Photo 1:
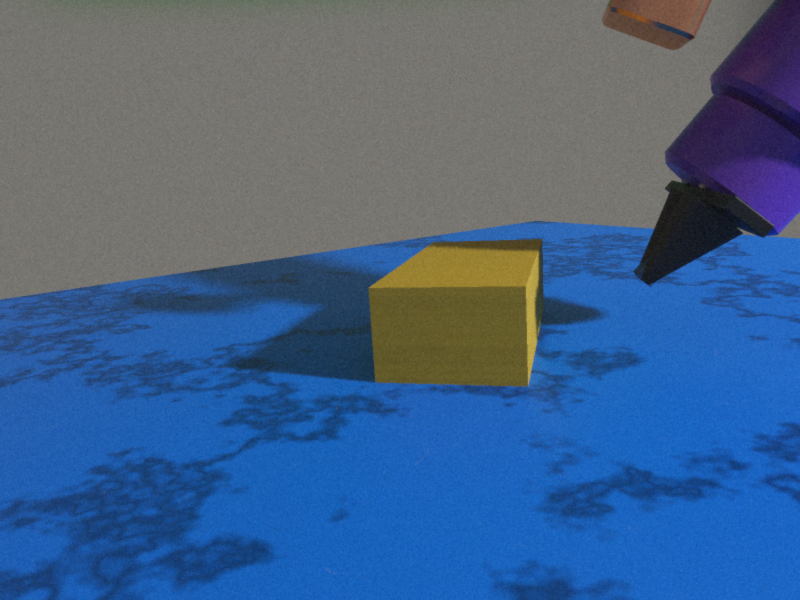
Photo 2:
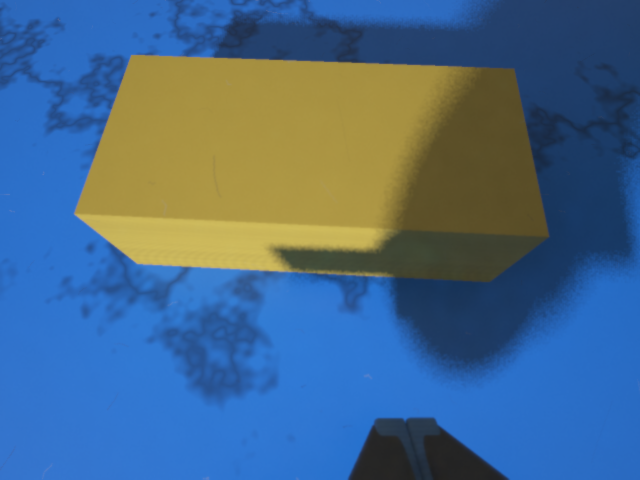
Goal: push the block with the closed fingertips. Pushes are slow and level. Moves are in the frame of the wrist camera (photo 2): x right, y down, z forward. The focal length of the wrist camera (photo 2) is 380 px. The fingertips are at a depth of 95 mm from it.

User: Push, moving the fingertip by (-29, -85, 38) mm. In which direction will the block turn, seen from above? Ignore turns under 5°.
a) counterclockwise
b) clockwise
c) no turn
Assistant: c

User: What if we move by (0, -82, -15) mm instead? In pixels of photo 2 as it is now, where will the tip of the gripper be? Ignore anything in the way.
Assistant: (420, 76)

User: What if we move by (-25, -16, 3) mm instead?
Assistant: (303, 363)

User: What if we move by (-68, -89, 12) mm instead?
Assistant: (153, 94)
